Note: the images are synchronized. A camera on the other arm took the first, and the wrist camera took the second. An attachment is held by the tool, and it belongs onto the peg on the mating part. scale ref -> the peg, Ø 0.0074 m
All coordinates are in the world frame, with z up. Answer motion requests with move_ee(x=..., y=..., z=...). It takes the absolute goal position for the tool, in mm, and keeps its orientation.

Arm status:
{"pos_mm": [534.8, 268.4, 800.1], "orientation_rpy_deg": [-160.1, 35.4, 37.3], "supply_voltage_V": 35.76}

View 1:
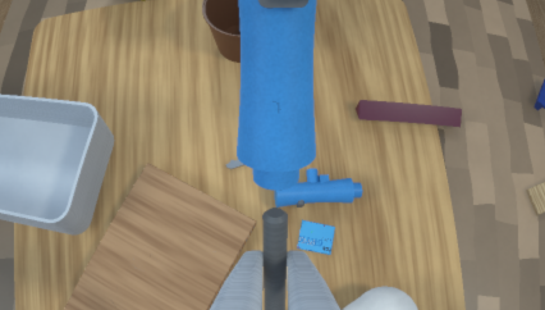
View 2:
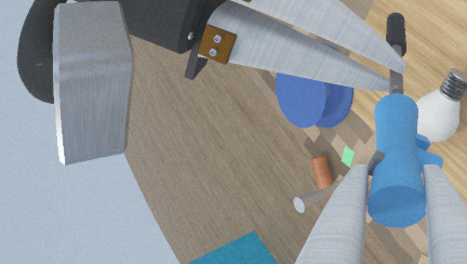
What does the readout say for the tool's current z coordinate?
800.1
